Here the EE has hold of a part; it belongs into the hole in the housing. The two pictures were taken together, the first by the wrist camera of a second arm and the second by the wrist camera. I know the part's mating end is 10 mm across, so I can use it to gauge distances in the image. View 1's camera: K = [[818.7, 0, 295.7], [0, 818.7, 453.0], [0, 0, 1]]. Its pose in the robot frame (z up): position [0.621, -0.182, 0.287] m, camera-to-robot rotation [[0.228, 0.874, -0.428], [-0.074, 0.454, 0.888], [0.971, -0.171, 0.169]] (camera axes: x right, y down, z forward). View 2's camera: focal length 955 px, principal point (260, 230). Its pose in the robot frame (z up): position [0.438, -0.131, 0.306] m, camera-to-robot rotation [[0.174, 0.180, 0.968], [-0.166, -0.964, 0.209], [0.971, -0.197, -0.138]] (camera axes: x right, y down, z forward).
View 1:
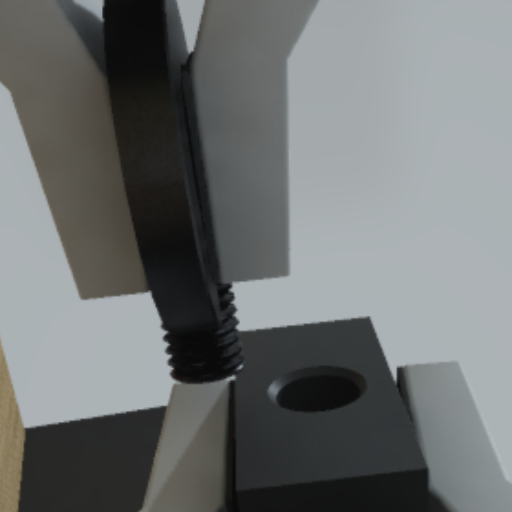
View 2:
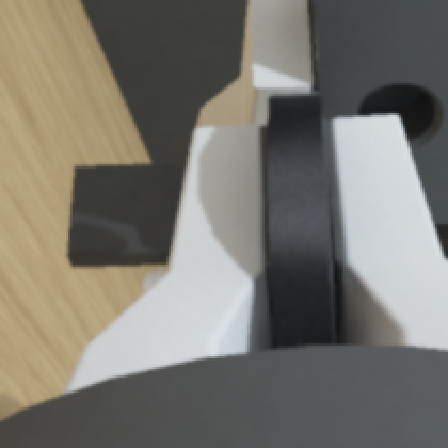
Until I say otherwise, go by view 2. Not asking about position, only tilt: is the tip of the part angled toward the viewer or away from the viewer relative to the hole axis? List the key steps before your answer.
Tip at (299, 138)
30 mm back along its center line: (304, 285)
If it were straight, that would be at (310, 307)
The difference has a component of 20.9 px toward the viewer
At about 5.62 px/mm, that's 20.9 / 5.62 = 3.7 mm
Its tail end leans asin(3.7 / 30) = 7° that way, so its tip points away from the viewer
Answer: away

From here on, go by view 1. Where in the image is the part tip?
(208, 371)

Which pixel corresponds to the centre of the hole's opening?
(317, 387)

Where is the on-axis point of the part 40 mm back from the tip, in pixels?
(148, 24)

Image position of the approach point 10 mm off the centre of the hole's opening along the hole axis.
(310, 316)

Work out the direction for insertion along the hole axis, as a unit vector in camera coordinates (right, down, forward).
[0.09, 0.85, 0.52]

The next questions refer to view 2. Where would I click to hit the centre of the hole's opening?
(396, 119)

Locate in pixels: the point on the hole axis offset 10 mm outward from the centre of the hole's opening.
(405, 167)

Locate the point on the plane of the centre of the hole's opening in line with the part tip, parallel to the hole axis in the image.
(298, 120)

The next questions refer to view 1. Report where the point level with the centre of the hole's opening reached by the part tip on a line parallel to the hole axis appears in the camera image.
(212, 396)

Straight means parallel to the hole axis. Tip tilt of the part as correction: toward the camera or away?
As correction, the tip should be tilted 7° away from the camera.
